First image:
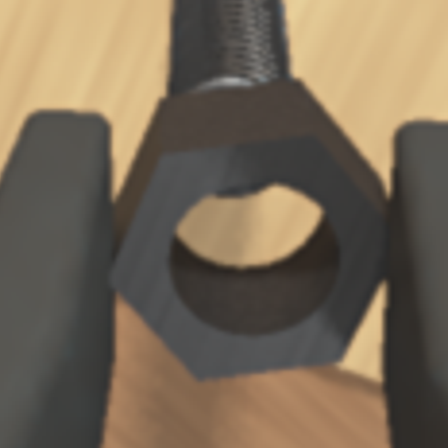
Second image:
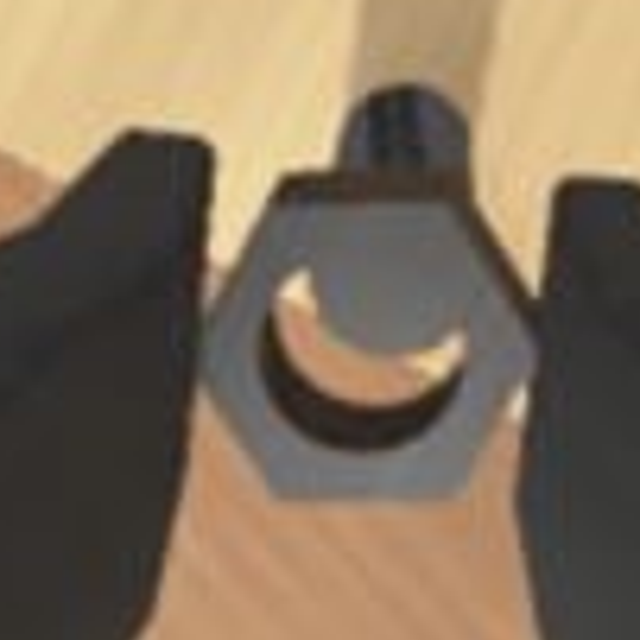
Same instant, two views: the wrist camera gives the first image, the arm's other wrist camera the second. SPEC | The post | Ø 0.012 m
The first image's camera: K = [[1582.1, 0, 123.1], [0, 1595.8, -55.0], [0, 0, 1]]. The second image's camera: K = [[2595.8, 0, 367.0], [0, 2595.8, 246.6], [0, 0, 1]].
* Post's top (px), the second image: (391, 279)
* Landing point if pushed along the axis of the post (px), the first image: (242, 142)
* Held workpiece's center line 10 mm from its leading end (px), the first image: (254, 260)
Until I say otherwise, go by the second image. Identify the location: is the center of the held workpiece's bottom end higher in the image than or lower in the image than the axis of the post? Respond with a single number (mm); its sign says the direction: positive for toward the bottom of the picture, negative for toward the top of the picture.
-0.1
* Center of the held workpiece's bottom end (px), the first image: (244, 195)
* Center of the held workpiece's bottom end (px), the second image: (373, 311)
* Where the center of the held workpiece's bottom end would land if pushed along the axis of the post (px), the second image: (377, 277)
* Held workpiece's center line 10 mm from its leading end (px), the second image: (360, 355)
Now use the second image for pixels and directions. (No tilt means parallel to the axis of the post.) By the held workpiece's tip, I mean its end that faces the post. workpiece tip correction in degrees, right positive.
-3
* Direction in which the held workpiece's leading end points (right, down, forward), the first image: [0.00, -0.33, 0.95]
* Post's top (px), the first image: (231, 141)
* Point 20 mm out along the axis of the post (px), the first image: (234, 268)
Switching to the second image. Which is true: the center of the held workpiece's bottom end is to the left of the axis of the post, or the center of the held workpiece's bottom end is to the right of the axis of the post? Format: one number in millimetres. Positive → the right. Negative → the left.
-1.0
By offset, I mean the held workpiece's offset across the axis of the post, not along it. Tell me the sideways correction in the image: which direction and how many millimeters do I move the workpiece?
Right, 1.0 mm
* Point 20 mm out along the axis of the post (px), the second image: (384, 358)
